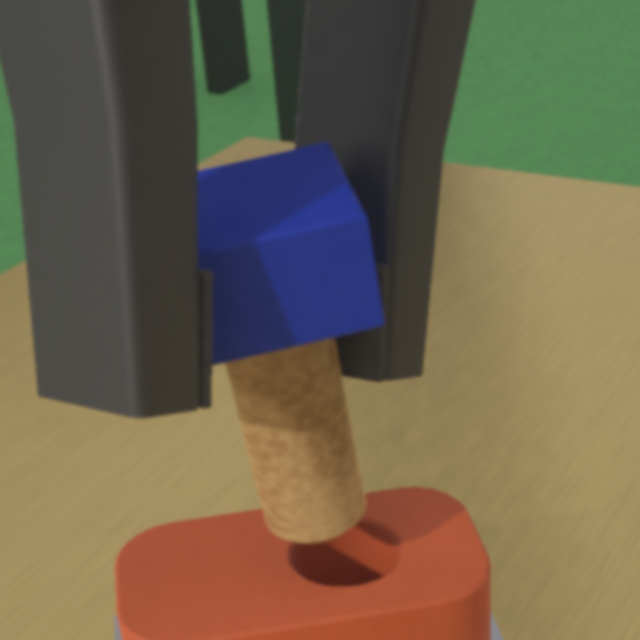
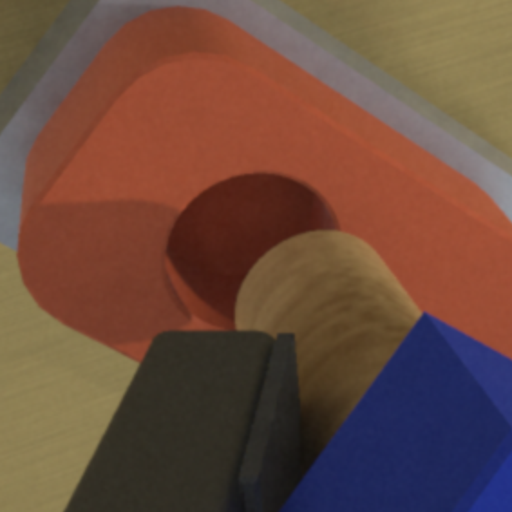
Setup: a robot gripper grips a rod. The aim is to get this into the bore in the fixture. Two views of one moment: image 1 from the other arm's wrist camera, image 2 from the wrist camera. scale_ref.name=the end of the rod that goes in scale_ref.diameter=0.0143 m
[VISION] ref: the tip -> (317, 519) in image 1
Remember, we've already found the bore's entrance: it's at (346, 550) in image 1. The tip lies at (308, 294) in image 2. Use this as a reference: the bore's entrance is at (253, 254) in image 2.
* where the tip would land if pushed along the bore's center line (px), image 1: (321, 560)
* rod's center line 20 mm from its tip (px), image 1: (290, 399)
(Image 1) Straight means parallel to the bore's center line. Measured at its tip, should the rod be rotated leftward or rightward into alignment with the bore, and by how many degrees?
Leftward, 5.9°
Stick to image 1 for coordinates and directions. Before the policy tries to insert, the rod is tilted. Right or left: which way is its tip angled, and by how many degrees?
Right, 5.9 degrees
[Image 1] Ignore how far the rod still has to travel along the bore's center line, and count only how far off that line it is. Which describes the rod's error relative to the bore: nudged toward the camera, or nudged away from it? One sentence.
It's nudged toward the camera.
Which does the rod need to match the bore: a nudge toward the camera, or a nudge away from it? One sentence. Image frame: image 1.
It needs a nudge away from the camera.
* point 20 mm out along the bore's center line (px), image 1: (336, 432)
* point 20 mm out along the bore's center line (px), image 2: (287, 356)
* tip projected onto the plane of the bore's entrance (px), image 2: (295, 261)
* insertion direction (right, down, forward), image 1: [0.05, 0.80, 0.59]
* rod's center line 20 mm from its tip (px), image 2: (380, 413)
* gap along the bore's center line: 7.3 mm
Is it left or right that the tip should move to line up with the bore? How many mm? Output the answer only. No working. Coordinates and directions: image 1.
3.6 mm right
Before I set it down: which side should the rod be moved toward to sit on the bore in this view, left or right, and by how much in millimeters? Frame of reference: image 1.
Right, 3.6 millimeters
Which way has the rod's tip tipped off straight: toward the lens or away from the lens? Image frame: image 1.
Away from the lens, by 2.3°.
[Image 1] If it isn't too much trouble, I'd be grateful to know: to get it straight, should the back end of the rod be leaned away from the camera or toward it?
Away
